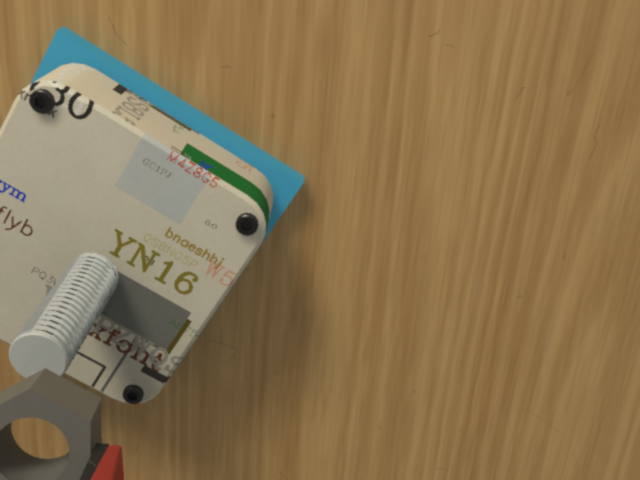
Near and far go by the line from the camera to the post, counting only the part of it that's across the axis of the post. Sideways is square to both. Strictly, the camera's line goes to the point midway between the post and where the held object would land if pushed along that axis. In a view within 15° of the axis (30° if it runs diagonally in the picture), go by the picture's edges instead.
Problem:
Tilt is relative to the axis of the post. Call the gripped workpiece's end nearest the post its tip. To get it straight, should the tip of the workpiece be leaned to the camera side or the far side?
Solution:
Lean it 15° to the camera side.
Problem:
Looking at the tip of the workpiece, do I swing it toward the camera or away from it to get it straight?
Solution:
Toward
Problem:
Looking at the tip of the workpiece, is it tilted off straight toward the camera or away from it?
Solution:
Away
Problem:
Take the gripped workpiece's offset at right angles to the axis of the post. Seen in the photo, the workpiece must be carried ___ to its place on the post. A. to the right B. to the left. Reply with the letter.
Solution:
B
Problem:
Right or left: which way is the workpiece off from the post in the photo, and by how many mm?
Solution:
Right, 8 mm
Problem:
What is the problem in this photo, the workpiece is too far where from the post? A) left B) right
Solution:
B
